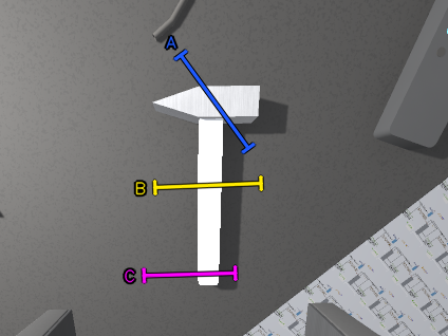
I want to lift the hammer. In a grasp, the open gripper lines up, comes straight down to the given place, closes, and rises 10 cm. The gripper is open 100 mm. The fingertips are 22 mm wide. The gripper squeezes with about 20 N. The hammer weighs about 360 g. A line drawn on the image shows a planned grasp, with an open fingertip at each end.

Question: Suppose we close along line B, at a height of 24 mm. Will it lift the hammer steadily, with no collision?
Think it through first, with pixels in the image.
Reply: Open fingertips: (155, 187) and (261, 183)
Way in: clear.
Between the pads: nothing. They close 6 mm short of it.
Answer: No.
